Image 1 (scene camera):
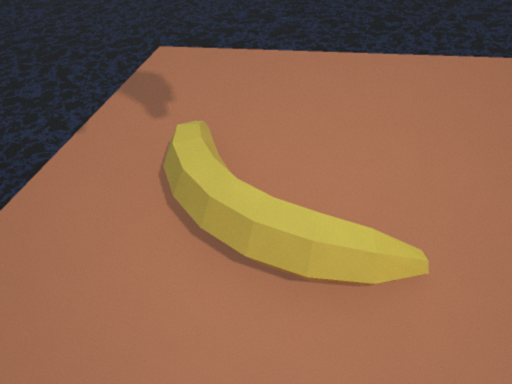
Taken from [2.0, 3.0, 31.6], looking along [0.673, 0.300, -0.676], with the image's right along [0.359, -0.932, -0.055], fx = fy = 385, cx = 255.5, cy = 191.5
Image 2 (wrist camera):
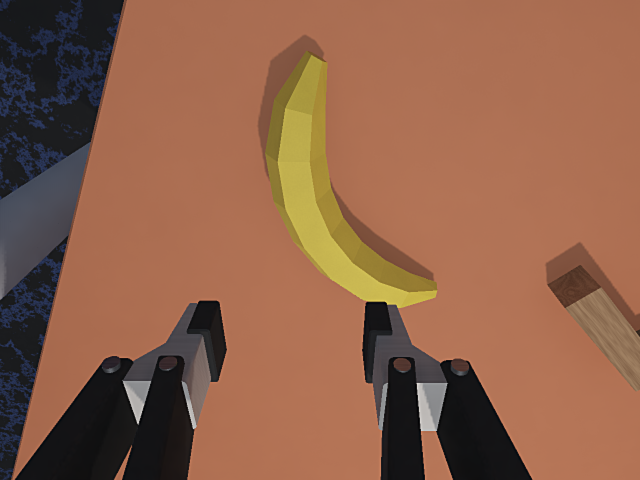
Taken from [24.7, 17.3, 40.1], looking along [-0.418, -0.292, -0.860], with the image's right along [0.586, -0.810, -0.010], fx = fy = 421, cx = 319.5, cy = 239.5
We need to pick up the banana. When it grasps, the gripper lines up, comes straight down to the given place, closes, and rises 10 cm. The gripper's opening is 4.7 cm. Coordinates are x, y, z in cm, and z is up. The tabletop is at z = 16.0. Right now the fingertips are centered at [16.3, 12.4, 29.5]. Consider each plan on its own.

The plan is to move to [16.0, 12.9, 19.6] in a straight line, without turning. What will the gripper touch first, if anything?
Nothing

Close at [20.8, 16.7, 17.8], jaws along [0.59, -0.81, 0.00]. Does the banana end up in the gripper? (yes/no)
no

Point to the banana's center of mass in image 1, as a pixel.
[243, 200]
